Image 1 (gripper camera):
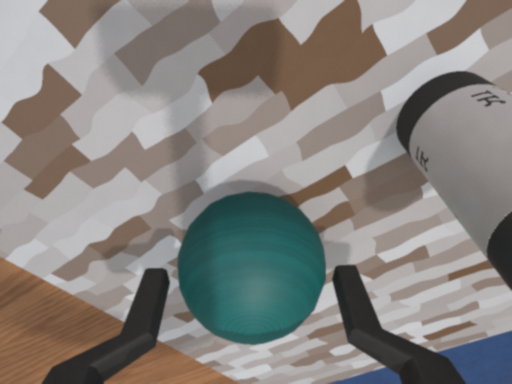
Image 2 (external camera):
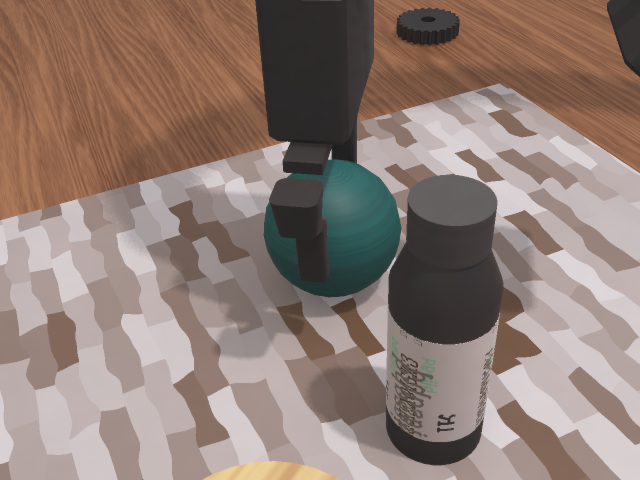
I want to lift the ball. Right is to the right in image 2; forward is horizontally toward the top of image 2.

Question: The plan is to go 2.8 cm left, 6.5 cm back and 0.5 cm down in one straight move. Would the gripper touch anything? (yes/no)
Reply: yes
